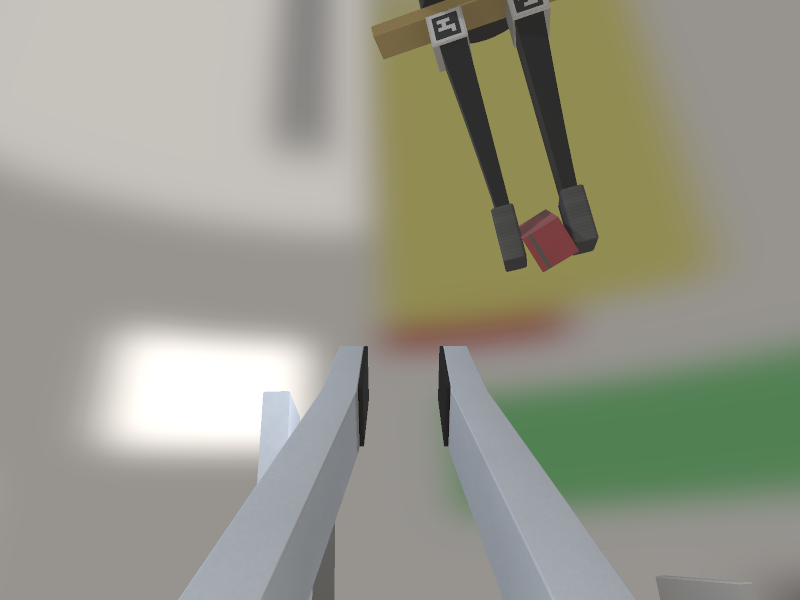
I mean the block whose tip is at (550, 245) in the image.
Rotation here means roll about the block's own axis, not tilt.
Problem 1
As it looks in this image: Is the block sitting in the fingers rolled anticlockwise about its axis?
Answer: yes
